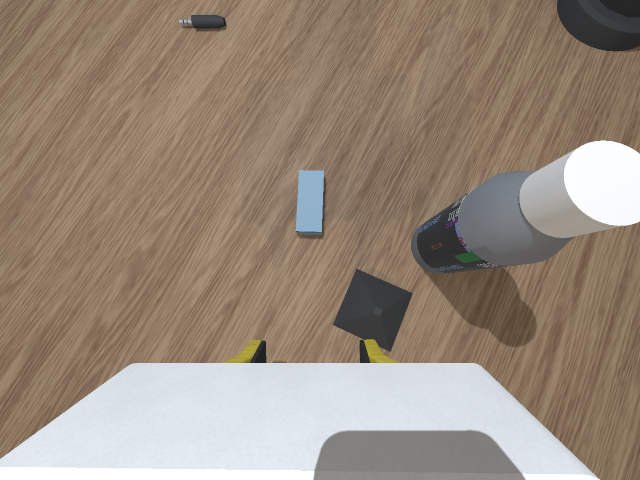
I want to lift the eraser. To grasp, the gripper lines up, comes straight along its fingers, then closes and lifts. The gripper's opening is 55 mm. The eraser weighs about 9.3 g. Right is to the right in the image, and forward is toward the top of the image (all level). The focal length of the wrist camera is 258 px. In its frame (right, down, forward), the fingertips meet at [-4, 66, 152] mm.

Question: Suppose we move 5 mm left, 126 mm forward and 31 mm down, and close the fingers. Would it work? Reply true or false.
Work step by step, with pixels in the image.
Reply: Open fingertips: [275, 174] and [344, 173]
Their height above the table: 15 mm
Way in: clear.
Between the pads: nothing. They close 2 mm short of it.
Answer: false

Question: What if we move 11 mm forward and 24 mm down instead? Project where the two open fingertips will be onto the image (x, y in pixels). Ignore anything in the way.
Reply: [275, 327] and [355, 326]

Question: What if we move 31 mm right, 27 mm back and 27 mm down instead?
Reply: [319, 386] and [402, 386]

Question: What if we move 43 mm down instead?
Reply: [280, 337] and [353, 337]
